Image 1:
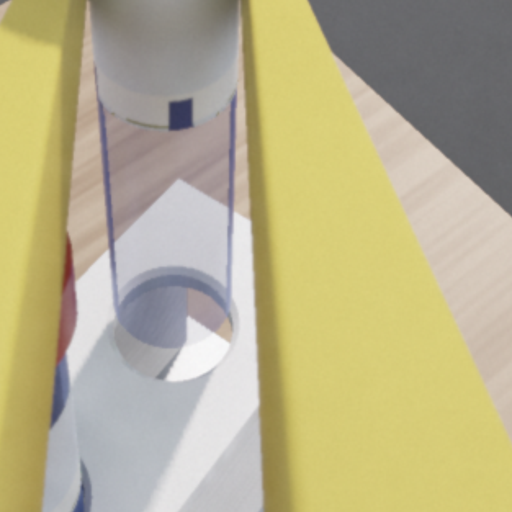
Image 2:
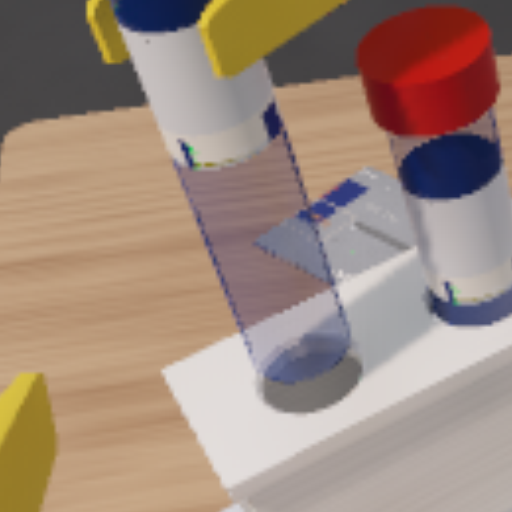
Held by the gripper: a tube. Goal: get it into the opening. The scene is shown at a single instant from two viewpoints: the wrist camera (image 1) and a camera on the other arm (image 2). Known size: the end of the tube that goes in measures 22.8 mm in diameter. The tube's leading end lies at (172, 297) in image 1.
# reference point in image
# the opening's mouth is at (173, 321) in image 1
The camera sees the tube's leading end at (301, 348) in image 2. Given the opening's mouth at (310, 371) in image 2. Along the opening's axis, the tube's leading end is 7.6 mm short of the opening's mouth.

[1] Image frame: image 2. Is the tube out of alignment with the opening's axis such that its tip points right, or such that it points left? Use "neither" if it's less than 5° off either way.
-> neither

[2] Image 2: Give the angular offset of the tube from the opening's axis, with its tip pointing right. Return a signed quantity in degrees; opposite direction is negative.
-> 0

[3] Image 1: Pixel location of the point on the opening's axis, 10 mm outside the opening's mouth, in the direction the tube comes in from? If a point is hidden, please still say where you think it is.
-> (172, 290)

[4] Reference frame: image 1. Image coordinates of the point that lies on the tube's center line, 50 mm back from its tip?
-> (167, 115)

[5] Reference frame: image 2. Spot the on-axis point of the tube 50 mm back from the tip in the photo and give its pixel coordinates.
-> (237, 167)

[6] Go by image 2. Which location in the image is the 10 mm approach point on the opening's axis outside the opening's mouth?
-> (298, 340)

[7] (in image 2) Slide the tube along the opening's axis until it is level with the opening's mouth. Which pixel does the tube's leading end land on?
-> (310, 372)

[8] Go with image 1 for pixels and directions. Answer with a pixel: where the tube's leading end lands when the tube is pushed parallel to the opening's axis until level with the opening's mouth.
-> (172, 321)
